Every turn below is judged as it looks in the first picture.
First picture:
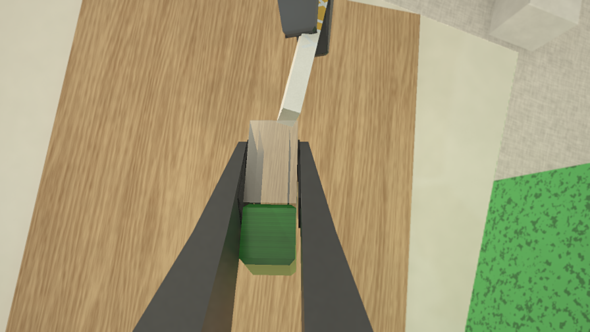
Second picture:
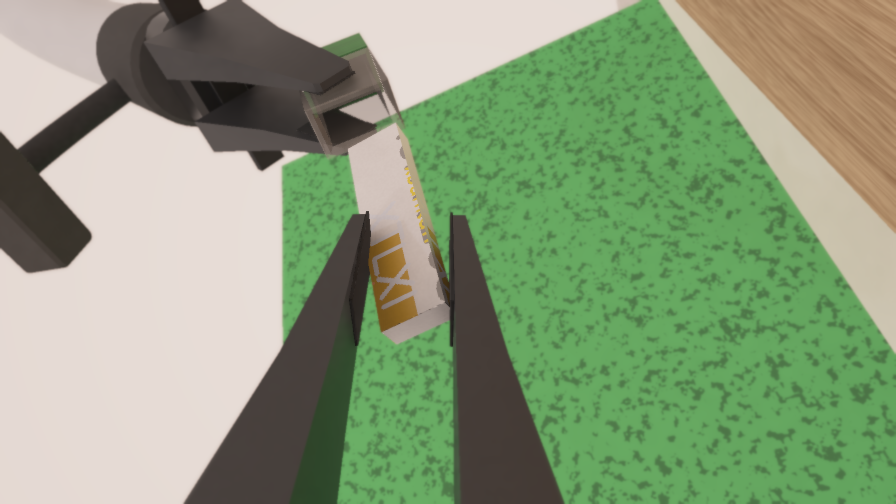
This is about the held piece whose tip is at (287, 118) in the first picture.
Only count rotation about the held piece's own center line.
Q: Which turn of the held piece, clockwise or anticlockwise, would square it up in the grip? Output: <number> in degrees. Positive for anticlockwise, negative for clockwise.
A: 26
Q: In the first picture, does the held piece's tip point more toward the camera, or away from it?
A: Toward
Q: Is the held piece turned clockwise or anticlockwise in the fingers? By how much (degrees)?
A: Clockwise, 26°
